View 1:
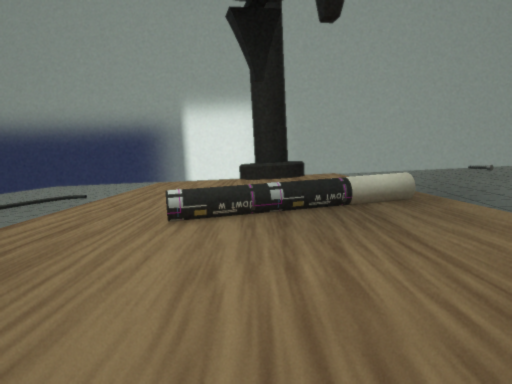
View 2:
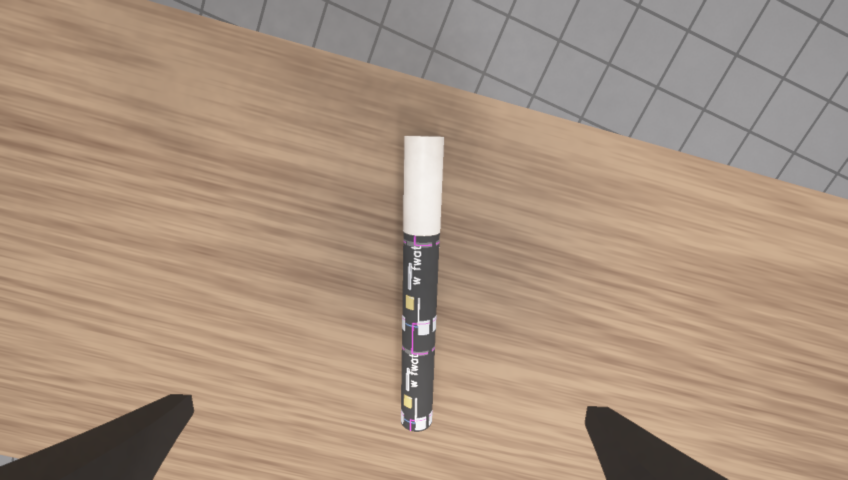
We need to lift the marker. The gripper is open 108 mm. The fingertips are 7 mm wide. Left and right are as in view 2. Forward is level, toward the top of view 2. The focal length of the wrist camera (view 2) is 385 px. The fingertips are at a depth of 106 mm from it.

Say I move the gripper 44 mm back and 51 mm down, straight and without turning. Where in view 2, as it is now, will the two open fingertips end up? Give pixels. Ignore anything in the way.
(279, 407) and (528, 414)

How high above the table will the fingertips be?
32 mm

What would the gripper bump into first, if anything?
Nothing
